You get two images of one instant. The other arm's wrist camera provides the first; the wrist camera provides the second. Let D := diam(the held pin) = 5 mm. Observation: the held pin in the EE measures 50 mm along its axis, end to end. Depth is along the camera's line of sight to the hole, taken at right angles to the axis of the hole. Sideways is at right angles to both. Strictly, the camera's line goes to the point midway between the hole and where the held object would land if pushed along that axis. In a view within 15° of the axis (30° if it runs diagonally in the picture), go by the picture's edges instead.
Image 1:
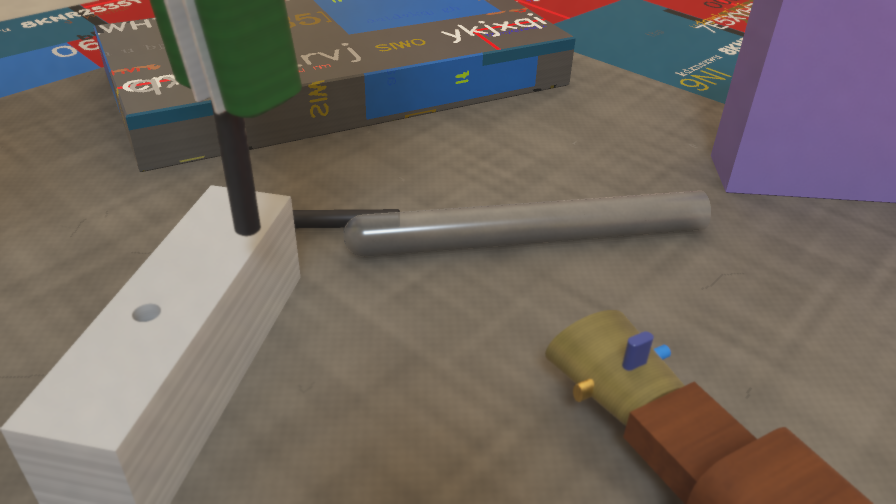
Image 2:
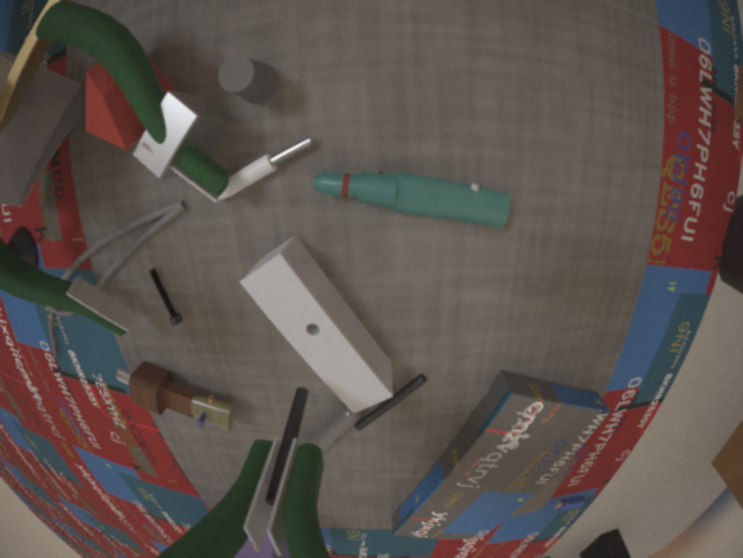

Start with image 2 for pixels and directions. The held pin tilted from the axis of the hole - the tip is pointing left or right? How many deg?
0°
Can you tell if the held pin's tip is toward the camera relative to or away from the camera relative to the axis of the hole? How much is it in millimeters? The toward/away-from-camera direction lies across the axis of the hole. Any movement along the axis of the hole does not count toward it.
21.7 mm away
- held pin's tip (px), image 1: (248, 230)
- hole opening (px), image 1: (146, 312)
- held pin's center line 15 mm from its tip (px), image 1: (236, 163)
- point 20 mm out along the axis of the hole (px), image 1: (121, 226)
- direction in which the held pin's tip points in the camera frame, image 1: [-0.03, 0.79, 0.61]
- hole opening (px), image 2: (312, 329)
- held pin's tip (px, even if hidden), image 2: (302, 390)
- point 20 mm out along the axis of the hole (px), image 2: (302, 361)
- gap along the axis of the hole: 10.9 mm
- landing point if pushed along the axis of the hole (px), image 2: (307, 373)
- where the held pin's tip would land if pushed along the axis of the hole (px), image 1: (255, 273)
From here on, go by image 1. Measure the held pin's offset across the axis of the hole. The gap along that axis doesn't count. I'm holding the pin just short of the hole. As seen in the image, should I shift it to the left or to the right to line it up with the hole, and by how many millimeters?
To the left, 21.4 mm
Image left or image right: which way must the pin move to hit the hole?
Image left
